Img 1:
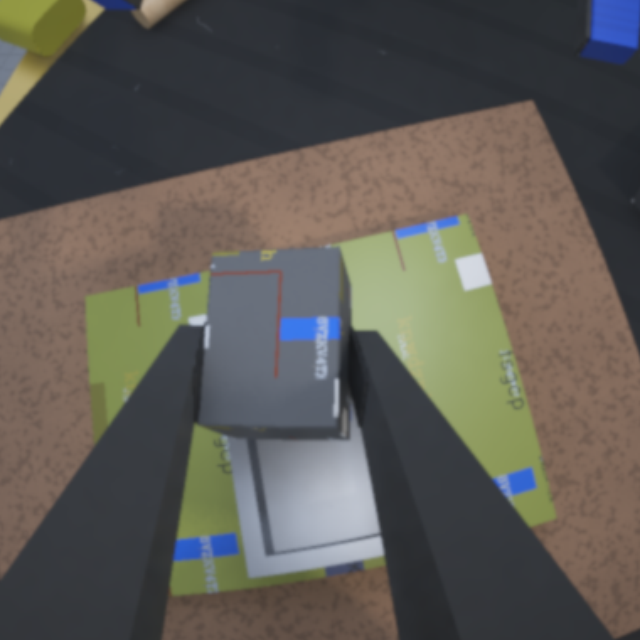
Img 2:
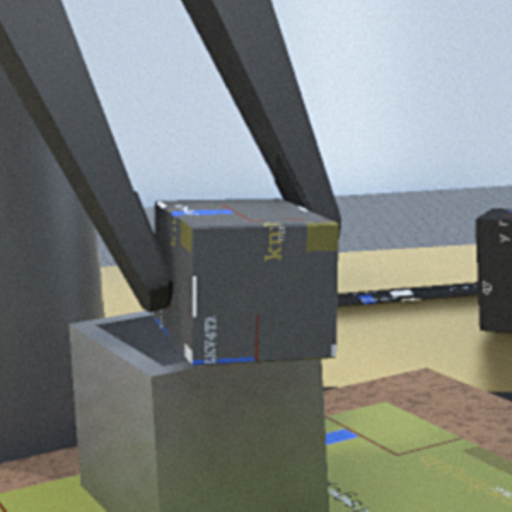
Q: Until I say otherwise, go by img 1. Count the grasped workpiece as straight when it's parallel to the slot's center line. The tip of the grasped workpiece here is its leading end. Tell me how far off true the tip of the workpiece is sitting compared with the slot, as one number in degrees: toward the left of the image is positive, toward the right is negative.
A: -4.5°
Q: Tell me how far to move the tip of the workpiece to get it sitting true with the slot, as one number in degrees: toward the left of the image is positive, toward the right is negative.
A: 4.5°
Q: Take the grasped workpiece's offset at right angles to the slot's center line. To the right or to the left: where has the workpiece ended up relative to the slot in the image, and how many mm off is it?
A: To the left, 3 mm
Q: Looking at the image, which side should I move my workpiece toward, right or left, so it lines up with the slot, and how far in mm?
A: Right, 3 mm
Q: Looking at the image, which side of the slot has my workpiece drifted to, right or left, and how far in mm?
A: Left, 3 mm
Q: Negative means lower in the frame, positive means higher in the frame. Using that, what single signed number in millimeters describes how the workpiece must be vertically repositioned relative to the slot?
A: -22 mm
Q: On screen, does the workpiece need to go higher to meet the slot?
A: No
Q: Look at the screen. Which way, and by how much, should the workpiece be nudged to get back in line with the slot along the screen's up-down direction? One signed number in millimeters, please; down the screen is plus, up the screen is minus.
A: +22 mm
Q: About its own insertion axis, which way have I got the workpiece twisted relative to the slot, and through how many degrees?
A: Clockwise, through 12.4 degrees.
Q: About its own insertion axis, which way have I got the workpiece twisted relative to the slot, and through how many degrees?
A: Clockwise, through 12.4 degrees.
